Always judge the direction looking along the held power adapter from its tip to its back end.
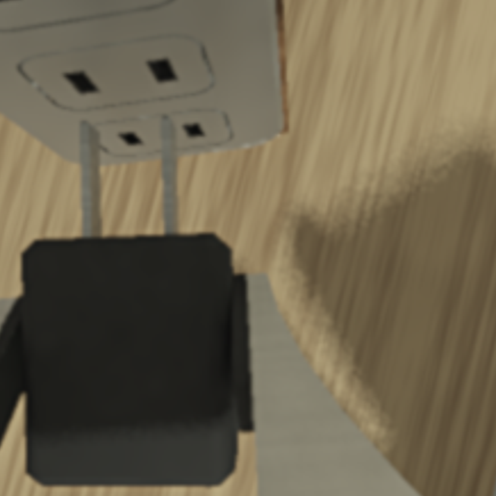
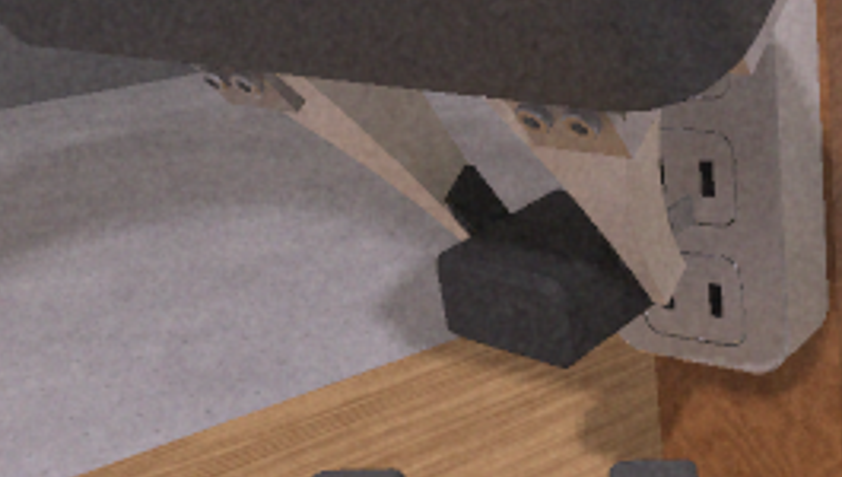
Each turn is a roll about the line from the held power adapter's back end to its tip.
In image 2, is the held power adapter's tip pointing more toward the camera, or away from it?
Away
